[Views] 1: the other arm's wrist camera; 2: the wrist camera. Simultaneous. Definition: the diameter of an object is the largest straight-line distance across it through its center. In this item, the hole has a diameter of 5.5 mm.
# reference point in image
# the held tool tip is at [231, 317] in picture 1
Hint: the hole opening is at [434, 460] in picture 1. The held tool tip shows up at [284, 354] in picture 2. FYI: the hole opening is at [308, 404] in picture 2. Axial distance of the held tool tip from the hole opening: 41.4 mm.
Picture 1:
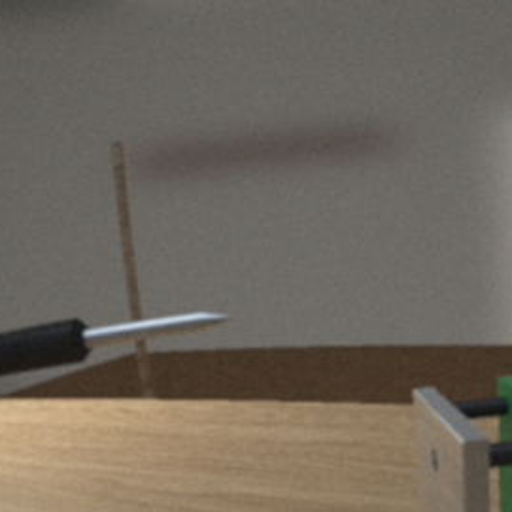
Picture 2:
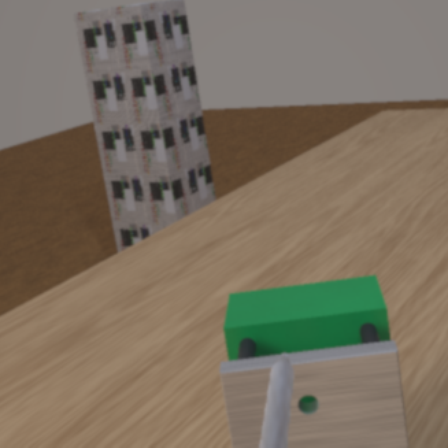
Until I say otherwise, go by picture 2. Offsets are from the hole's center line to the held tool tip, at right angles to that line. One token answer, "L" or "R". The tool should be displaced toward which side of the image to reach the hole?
R
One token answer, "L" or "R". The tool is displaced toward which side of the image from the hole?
L
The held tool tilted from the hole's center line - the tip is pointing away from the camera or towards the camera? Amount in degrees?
Towards, 1.1°
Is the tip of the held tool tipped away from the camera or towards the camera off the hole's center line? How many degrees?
Towards, 1.1°
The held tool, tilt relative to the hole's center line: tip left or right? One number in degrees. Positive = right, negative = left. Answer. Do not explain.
+3.9
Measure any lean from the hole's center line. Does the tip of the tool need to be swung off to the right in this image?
No.
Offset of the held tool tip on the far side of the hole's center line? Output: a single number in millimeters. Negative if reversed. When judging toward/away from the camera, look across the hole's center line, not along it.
-36.6
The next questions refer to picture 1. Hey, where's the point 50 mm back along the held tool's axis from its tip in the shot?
[21, 350]
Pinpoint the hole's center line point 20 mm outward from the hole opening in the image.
[347, 471]
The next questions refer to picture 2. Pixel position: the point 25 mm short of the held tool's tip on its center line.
[274, 436]
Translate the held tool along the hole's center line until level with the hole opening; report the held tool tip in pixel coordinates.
[283, 271]
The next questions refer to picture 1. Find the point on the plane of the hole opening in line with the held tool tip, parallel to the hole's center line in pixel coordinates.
[423, 298]
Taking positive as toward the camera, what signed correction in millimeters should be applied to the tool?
-6.8 mm
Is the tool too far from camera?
No
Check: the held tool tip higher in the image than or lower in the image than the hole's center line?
Higher
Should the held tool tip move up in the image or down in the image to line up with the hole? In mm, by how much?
Down, 36.3 mm
